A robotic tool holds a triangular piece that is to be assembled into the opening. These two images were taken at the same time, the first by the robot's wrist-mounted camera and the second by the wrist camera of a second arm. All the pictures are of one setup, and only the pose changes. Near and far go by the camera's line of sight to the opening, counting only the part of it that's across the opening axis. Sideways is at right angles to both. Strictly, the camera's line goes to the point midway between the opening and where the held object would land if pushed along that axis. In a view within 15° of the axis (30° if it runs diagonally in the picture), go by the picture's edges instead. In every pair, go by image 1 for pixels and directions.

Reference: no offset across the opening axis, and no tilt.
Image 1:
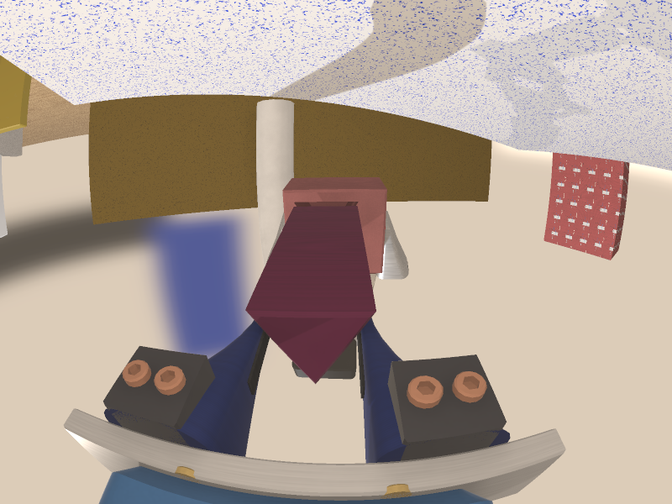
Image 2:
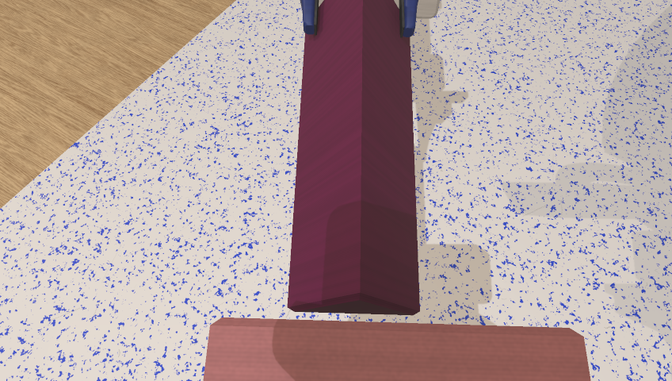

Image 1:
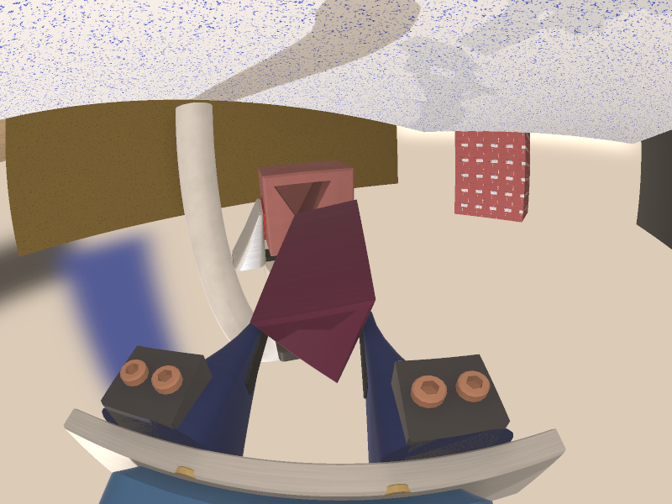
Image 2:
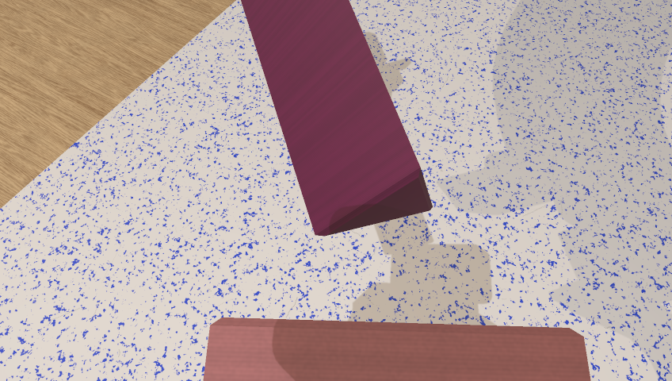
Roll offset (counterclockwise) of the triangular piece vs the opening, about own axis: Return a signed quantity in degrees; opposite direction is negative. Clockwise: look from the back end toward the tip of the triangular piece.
13

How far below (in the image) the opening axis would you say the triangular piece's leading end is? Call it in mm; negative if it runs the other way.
6.7
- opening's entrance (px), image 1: [303, 199]
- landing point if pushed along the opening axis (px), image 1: [316, 207]

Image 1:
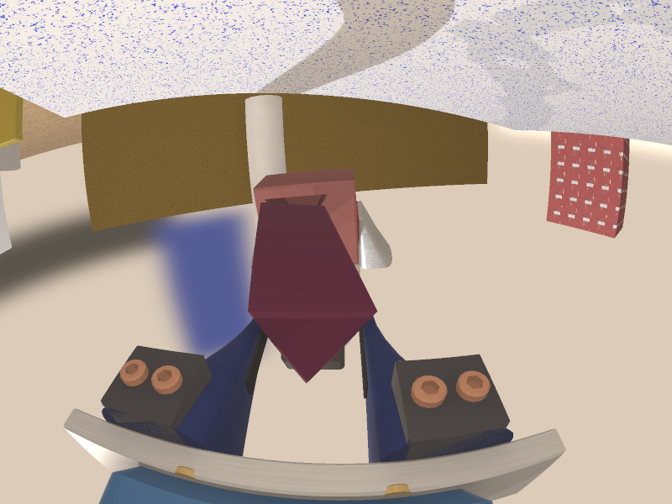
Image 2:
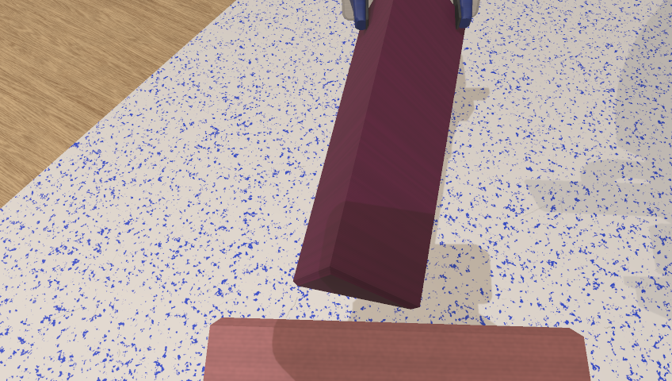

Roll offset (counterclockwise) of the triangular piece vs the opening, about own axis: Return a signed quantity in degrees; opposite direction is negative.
-12

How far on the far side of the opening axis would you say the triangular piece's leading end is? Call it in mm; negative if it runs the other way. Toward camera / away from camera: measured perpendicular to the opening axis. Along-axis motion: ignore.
1.1

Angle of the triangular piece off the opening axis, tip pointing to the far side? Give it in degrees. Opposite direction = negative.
5
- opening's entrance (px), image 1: [297, 213]
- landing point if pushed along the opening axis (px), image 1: [293, 214]
